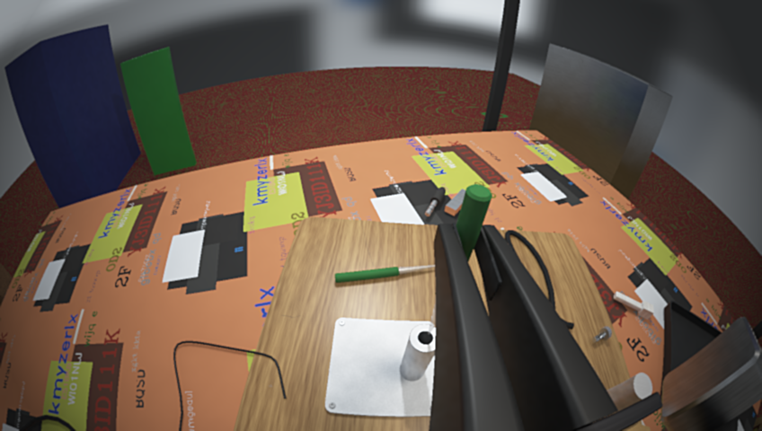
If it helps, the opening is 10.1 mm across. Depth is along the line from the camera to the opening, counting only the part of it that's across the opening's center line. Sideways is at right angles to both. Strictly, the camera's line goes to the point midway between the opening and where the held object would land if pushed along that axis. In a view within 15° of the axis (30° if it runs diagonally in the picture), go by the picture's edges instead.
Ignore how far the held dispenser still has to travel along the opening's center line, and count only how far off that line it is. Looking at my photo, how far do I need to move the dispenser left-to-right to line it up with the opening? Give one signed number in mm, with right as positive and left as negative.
-1 mm
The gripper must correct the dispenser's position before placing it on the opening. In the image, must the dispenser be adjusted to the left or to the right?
To the left
